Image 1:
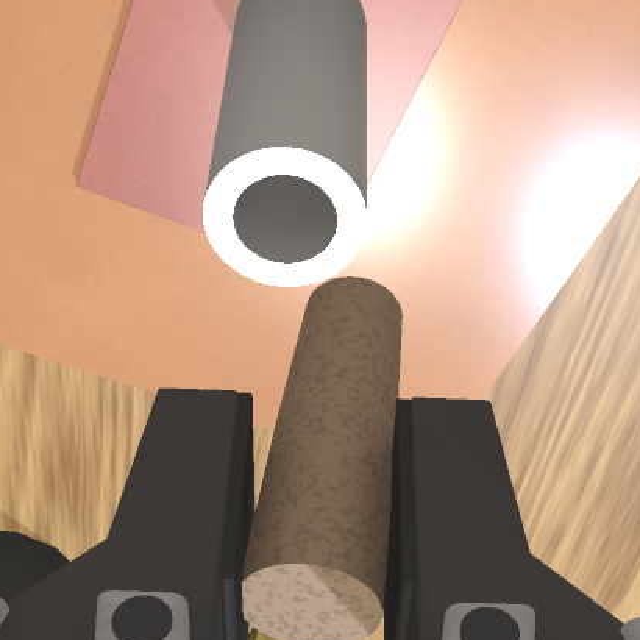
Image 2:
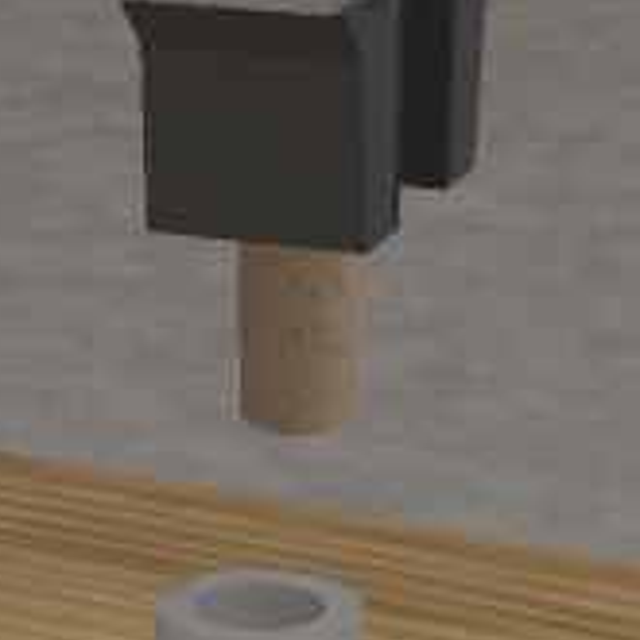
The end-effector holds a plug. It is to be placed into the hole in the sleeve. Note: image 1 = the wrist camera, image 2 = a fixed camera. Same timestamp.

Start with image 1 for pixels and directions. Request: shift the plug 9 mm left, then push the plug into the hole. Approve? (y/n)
No. Swing the plug's tail end 5° right and 3° to the near side, pivoting on its tip. Then make that move, and slide it straight in.
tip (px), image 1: [354, 314]
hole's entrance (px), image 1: [285, 220]
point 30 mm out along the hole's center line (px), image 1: [271, 383]
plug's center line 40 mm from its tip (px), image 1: [309, 606]
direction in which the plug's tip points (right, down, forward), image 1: [0.11, -0.75, 0.65]
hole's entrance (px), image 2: [259, 606]
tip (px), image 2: [296, 412]
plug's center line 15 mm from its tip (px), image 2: [302, 272]
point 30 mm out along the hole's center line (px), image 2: [264, 316]
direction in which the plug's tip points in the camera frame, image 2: [0.04, 0.88, 0.48]
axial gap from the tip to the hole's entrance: 18 mm
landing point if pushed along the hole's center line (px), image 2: [292, 577]
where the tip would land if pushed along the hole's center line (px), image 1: [355, 225]
